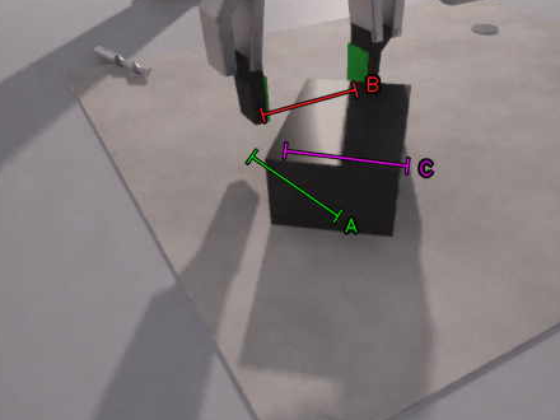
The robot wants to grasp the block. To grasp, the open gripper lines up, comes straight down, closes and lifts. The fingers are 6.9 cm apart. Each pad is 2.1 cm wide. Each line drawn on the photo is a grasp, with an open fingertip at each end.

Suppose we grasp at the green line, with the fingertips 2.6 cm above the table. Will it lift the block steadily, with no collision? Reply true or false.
false
